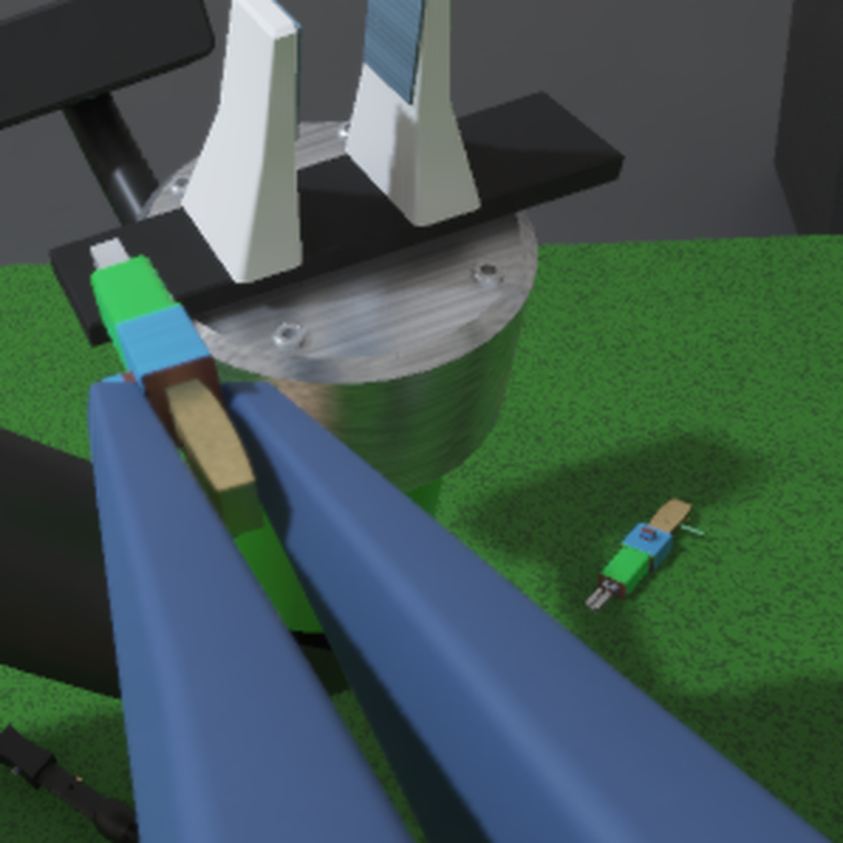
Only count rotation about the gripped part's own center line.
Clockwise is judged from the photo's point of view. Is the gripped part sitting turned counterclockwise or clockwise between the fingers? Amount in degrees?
19 degrees counterclockwise

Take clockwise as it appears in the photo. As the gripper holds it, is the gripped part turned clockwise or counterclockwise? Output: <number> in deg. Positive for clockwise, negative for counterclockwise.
-19
